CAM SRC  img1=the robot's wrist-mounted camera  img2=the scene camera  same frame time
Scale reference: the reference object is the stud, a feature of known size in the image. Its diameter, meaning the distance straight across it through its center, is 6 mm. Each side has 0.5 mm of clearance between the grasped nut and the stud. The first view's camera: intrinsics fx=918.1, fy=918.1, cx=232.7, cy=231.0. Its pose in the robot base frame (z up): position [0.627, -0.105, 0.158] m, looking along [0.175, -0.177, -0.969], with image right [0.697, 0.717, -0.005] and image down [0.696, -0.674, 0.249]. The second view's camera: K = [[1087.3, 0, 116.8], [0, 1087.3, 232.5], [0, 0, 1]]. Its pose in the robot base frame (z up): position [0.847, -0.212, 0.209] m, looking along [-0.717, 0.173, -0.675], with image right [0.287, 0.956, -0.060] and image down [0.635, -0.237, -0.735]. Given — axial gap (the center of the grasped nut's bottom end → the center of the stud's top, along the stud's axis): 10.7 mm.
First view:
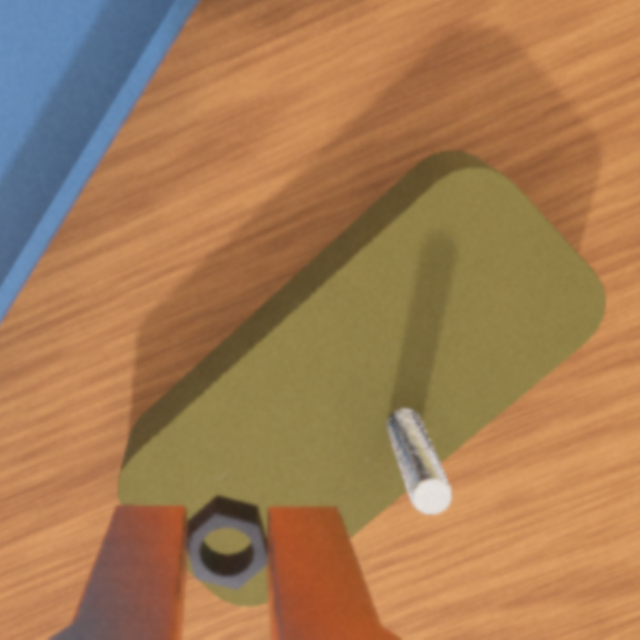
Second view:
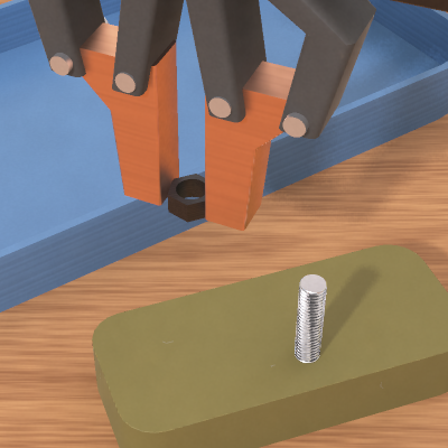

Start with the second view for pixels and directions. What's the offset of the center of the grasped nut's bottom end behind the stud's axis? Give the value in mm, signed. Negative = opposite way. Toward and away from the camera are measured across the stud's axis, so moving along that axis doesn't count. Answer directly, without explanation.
11.7
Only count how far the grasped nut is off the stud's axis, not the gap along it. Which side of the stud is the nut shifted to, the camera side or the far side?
The far side, 11.7 mm.
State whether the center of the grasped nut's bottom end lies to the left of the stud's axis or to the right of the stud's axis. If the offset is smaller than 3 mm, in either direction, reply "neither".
left
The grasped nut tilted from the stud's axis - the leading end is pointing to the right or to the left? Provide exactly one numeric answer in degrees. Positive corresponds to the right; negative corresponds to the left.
0
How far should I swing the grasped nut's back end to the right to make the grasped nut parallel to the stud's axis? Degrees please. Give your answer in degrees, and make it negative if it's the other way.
0
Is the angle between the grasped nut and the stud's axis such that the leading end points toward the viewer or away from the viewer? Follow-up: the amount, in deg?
toward, 1 deg
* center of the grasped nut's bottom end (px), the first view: (227, 530)
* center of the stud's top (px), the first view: (432, 497)
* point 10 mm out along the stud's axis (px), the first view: (447, 537)
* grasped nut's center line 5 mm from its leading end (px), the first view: (226, 552)
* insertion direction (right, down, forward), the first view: [0.01, -0.25, 0.97]
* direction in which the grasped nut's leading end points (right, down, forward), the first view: [0.02, -0.24, 0.97]
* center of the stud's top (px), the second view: (313, 283)
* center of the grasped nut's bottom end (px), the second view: (192, 206)
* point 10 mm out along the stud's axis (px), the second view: (316, 249)
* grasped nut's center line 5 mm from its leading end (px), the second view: (191, 189)
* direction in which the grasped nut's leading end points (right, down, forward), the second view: [0.07, 0.75, 0.66]
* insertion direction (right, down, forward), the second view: [0.06, 0.74, 0.68]
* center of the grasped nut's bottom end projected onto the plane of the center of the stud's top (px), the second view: (192, 242)
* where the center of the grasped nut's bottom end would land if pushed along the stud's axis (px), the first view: (228, 488)
